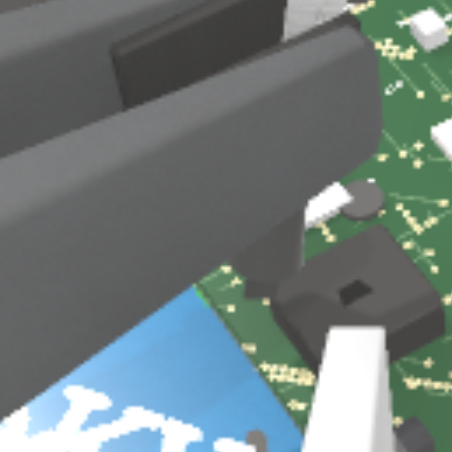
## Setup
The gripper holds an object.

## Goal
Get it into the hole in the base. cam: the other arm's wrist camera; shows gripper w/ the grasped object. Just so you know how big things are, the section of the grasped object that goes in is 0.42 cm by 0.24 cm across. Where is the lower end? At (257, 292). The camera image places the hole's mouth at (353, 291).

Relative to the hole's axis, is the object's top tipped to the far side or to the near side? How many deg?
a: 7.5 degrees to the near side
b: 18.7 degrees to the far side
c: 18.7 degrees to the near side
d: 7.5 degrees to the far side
d

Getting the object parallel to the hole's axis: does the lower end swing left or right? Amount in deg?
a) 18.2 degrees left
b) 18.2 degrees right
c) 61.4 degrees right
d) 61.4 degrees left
b

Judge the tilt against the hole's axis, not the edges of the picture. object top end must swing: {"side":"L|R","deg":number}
{"side":"L","deg":18.2}

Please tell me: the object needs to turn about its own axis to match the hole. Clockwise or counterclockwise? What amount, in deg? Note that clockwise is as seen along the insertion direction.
Can't tell exactly from this view: probably between 15.0 degrees counterclockwise and 46.0 degrees counterclockwise. I'd look again from closer, or from another side.

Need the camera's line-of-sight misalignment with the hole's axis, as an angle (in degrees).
36.5 degrees

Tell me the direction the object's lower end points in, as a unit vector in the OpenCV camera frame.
[-0.27, 0.66, 0.70]

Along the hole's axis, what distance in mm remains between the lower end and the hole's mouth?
3 mm

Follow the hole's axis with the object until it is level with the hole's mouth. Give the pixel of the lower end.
(260, 304)

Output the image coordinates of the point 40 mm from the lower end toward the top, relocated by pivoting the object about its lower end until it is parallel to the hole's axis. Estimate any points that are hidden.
(200, 73)
